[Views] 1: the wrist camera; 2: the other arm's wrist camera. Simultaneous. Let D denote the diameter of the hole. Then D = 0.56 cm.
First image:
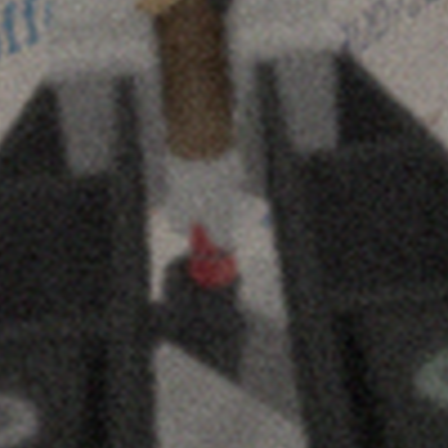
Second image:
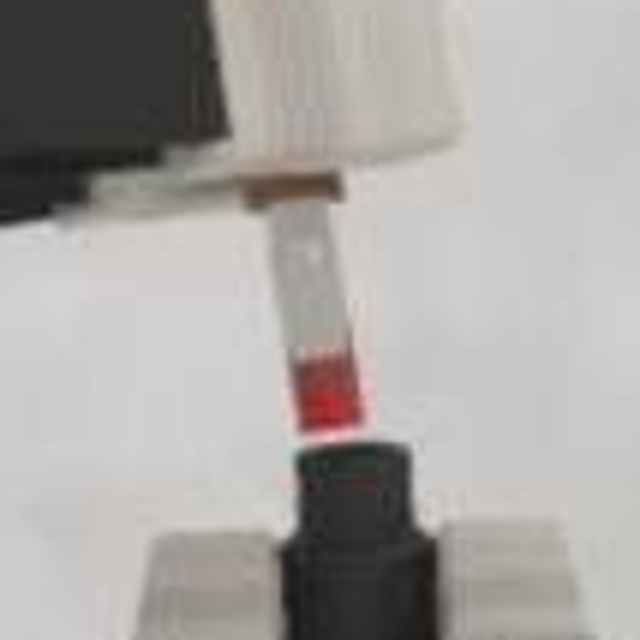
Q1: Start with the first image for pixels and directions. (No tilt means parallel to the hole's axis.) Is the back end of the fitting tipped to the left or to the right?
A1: left
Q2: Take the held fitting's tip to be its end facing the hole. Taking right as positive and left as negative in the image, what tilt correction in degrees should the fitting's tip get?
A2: -10.4°
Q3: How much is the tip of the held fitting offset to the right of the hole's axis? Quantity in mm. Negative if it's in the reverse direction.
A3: 1.3
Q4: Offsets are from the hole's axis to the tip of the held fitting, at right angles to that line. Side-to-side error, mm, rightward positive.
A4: 1.3 mm
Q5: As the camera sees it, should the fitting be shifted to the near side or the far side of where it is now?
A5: the far side
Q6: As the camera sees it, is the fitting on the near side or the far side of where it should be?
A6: the near side
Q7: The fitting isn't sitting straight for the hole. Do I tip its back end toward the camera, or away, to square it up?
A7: Away
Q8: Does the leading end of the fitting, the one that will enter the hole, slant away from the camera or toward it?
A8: away
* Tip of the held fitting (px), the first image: [214, 272]
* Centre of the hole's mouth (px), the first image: [203, 272]
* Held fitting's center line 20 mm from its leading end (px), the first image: [199, 117]
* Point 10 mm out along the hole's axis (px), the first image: [212, 198]
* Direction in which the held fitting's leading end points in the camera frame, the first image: [0.10, 0.88, 0.46]
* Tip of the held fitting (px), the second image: [332, 430]
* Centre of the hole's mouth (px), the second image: [352, 449]
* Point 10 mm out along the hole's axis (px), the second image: [346, 317]
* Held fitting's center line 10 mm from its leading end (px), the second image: [311, 297]
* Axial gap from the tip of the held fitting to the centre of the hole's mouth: 1.8 mm
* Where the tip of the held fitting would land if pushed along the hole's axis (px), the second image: [334, 454]
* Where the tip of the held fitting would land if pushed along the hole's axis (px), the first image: [212, 284]
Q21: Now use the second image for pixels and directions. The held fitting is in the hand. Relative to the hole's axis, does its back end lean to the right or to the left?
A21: Left
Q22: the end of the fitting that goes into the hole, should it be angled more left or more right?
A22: left
